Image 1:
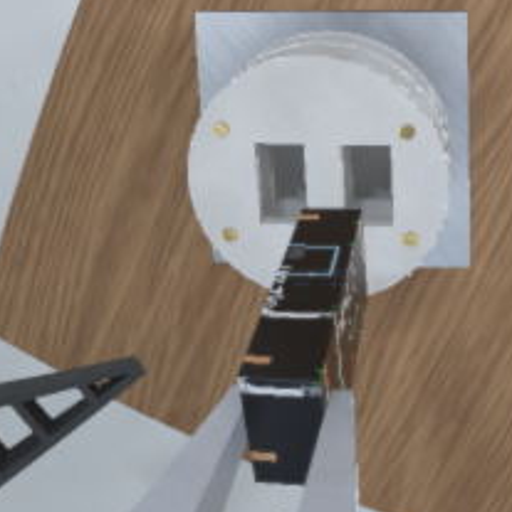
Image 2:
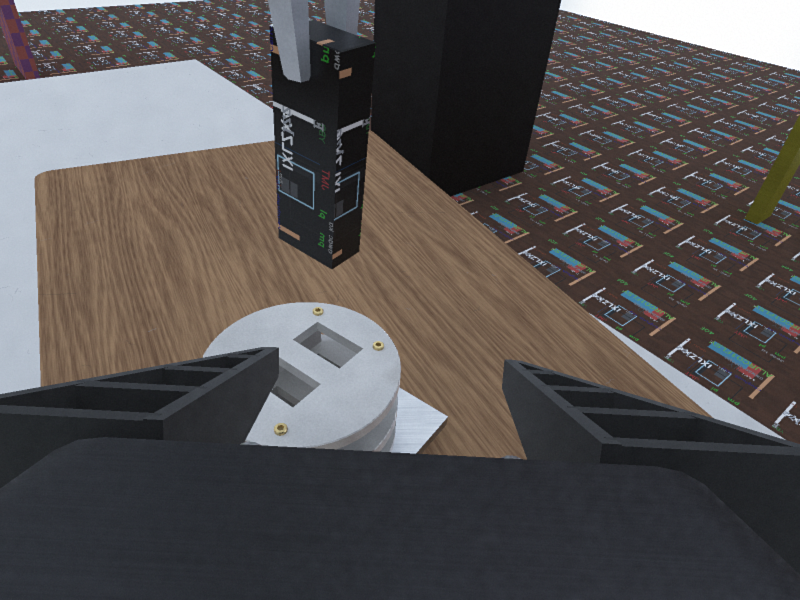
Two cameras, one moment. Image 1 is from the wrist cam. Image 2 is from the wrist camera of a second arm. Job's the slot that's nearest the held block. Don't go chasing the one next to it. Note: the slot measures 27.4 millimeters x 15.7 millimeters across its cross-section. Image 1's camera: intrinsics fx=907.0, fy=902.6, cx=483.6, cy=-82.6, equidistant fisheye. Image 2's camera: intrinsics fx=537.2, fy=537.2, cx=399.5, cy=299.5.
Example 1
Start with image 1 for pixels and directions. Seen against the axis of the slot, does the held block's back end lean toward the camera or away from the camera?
Away
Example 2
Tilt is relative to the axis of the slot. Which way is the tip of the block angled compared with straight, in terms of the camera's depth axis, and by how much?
Toward the camera, 3.9°
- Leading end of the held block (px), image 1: (335, 253)
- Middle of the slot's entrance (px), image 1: (367, 186)
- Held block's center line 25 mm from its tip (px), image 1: (321, 303)
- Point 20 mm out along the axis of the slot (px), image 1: (360, 209)
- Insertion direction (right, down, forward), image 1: [-0.03, -0.05, 1.00]
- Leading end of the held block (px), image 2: (318, 245)
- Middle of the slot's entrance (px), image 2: (327, 344)
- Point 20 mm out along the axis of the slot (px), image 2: (327, 309)
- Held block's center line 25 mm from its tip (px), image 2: (319, 186)
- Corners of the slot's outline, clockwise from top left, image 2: (292, 339), (317, 321), (363, 348), (339, 368)
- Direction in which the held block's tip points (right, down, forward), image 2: [-0.11, 0.74, 0.66]
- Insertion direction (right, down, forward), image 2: [-0.06, 0.78, 0.62]
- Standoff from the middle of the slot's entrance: 52.6 mm
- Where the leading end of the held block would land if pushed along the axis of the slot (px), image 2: (322, 347)
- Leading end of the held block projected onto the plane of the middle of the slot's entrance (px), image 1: (357, 185)
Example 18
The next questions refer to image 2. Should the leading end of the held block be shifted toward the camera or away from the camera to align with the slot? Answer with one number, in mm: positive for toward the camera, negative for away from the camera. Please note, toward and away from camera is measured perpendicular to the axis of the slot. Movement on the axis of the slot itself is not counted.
-2.0
